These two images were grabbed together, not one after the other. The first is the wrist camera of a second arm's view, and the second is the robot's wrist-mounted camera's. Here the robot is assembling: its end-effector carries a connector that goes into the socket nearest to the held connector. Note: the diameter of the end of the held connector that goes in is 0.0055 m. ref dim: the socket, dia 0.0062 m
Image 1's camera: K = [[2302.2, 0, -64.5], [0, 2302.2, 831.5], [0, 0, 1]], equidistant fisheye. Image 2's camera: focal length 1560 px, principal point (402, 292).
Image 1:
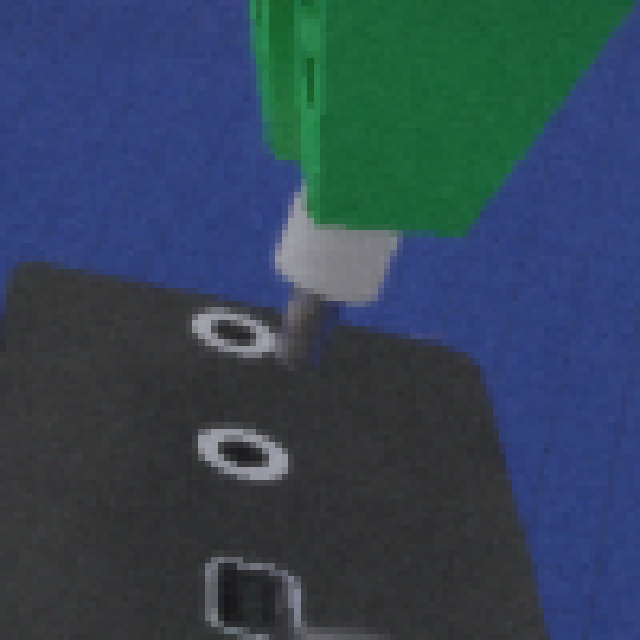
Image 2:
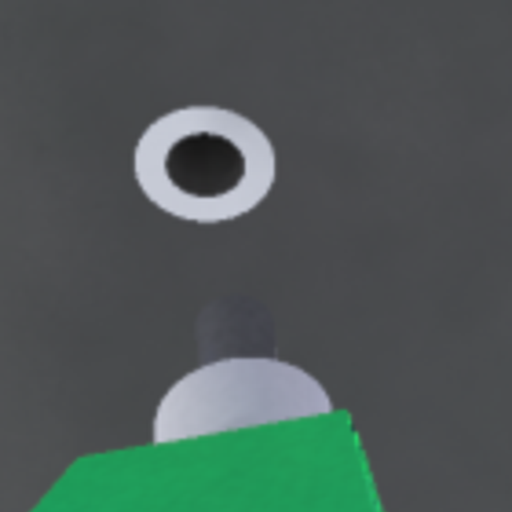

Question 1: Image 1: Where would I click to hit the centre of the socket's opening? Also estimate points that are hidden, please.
(243, 453)
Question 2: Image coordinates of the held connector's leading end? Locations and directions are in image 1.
(293, 362)
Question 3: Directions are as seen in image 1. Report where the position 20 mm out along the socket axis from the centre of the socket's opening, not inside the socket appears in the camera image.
(287, 299)
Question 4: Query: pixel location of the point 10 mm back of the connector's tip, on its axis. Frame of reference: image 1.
(323, 283)
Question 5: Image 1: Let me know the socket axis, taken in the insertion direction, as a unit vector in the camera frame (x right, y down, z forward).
[-0.17, 0.75, 0.64]
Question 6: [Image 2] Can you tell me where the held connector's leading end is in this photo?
(234, 317)
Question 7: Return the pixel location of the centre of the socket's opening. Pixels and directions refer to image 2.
(205, 165)
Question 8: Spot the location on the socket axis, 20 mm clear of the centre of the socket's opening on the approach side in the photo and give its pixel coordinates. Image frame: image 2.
(197, 338)
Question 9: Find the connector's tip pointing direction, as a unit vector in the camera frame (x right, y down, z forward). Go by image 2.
[-0.14, -0.62, 0.77]
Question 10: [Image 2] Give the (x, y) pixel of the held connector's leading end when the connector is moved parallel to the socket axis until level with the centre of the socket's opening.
(236, 197)
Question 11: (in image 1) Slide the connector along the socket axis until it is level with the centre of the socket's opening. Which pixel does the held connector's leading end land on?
(261, 472)
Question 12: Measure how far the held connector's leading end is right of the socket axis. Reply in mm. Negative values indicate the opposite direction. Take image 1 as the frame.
+3
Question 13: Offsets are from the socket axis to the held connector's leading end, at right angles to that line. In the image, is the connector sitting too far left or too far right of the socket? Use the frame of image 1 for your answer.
Right
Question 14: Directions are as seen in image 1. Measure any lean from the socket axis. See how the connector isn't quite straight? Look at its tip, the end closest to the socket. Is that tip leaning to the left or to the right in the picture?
Left
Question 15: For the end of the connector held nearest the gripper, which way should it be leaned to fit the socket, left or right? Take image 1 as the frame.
left
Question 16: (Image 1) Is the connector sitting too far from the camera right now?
No
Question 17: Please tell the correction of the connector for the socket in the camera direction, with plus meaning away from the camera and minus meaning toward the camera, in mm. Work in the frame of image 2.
-3 mm
